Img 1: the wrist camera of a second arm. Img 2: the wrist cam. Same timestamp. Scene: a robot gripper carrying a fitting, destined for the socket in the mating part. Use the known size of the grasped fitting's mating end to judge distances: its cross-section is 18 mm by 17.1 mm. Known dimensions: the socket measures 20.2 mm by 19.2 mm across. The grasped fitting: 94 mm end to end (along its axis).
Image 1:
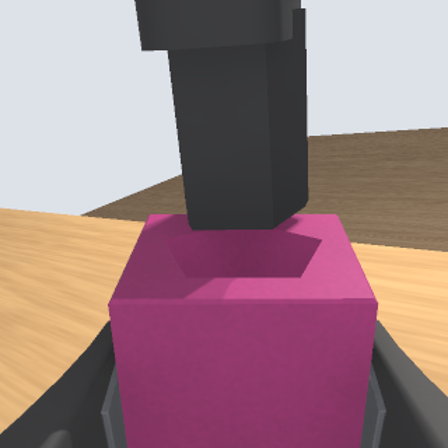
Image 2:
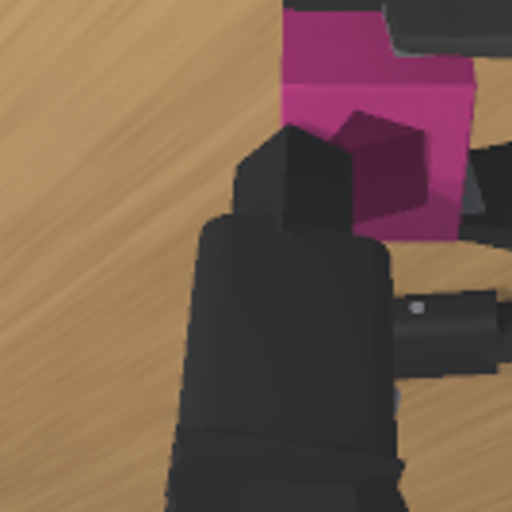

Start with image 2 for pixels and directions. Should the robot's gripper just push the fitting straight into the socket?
No. Swing the fitting's rear end 3.8 degrees to the near side, pivoting on its tip. Turn it 10.9 degrees counterclockwise, as seen from its rear end. Shift the fitting 1.19 cm right. Then push it straight in.
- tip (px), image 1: [242, 213]
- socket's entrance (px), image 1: [243, 249]
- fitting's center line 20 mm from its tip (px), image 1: [230, 53]
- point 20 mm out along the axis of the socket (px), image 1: [242, 68]
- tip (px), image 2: [296, 173]
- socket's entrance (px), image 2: [374, 170]
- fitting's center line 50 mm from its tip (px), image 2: [285, 420]
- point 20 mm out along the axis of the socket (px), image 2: [378, 251]
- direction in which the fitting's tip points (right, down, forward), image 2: [0.03, -0.82, 0.57]
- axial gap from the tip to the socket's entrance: 0.08 cm
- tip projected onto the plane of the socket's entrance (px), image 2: [296, 170]
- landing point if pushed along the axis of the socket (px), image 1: [242, 218]
